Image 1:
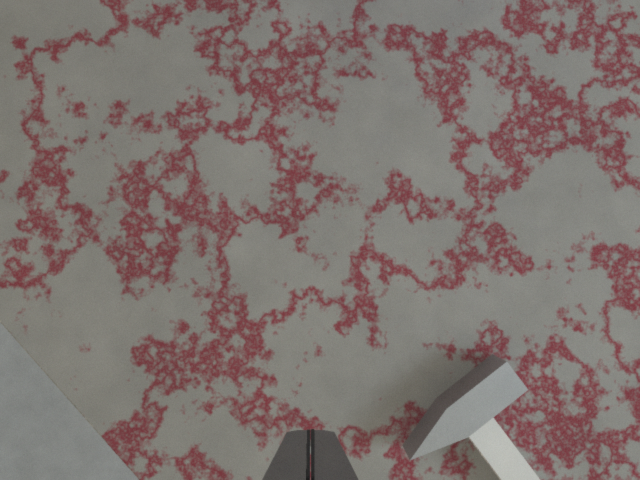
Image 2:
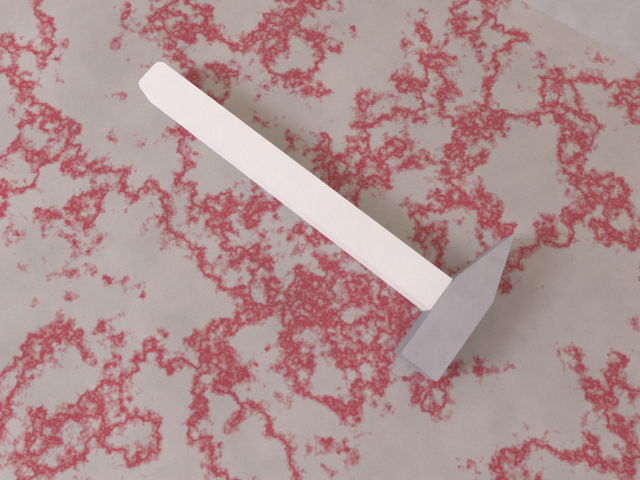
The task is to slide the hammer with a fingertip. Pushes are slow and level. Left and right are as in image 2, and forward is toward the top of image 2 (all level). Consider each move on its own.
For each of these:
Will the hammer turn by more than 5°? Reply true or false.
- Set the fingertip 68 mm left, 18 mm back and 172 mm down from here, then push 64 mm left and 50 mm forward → false
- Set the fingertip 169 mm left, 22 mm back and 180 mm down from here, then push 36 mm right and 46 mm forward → false
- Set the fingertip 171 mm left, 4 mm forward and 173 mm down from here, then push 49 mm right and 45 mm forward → true
